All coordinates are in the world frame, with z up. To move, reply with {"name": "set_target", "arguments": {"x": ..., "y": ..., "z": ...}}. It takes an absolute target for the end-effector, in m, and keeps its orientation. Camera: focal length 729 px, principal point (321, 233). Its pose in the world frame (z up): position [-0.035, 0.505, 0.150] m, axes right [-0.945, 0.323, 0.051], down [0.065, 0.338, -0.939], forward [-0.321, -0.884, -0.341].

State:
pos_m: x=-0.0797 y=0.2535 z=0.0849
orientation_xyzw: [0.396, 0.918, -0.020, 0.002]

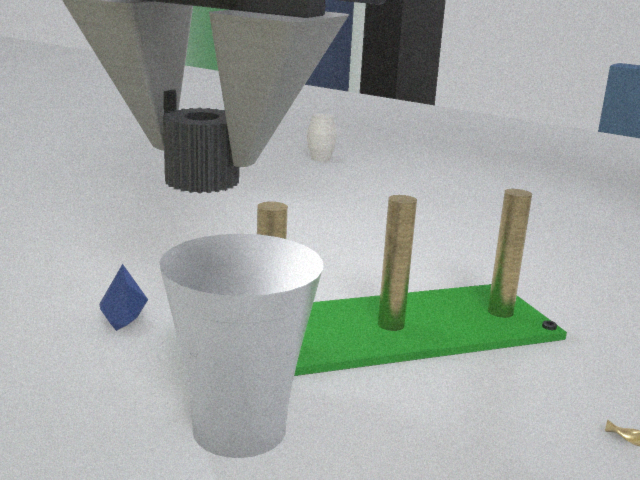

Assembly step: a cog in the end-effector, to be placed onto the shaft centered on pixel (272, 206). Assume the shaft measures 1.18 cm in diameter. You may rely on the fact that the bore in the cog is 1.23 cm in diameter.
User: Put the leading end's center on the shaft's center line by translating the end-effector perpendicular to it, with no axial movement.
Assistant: {"name": "set_target", "arguments": {"x": -0.1083, "y": 0.2458, "z": 0.0849}}
